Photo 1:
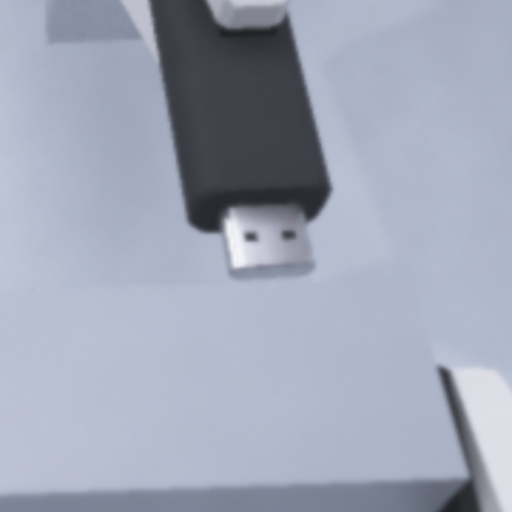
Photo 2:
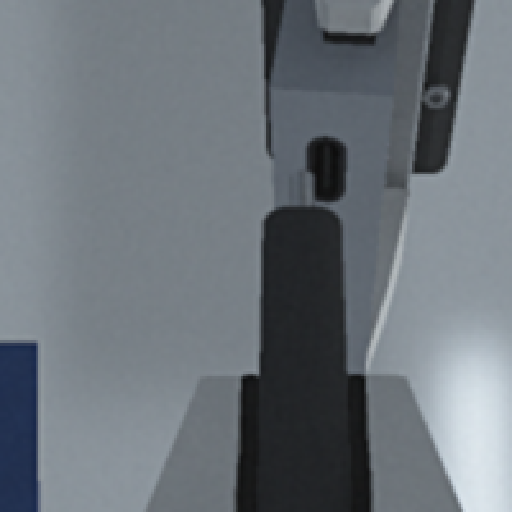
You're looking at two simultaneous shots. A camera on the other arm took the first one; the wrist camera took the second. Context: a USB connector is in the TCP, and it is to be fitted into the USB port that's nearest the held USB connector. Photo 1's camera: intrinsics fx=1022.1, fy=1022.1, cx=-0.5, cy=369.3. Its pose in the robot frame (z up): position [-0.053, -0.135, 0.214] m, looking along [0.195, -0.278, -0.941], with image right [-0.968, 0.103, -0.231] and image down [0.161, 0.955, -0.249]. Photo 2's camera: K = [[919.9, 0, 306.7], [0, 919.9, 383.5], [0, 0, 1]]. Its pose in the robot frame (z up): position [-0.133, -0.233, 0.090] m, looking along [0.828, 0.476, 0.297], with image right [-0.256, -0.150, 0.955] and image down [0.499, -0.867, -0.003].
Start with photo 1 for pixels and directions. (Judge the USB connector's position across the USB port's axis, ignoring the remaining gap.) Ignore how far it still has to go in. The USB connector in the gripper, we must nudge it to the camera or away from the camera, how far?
To the camera, 3.0 mm.
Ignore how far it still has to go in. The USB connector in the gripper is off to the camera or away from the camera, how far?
Away from the camera, 3.0 mm.
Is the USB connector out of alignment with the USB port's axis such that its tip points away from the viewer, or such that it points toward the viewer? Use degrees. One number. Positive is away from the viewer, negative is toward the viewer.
6
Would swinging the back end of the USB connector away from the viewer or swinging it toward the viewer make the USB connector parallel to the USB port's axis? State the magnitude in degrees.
6° away
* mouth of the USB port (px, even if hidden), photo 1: (256, 327)
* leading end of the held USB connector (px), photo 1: (272, 273)
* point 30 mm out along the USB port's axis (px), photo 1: (208, 85)
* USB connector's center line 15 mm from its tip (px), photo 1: (245, 143)
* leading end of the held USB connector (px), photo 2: (302, 195)
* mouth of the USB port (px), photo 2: (326, 170)
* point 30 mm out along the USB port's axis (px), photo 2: (299, 389)
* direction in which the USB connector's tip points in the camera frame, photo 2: [-0.01, -0.86, 0.51]
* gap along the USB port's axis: 7.3 mm
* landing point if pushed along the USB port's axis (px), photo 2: (308, 148)
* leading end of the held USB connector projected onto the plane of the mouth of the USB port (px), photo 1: (287, 338)
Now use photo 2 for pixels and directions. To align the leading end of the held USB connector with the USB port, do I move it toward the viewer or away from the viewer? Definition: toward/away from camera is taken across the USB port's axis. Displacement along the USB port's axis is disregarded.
away
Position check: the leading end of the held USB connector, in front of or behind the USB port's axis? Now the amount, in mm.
3.0 mm in front
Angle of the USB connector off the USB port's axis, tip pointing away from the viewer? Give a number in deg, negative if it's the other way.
-1
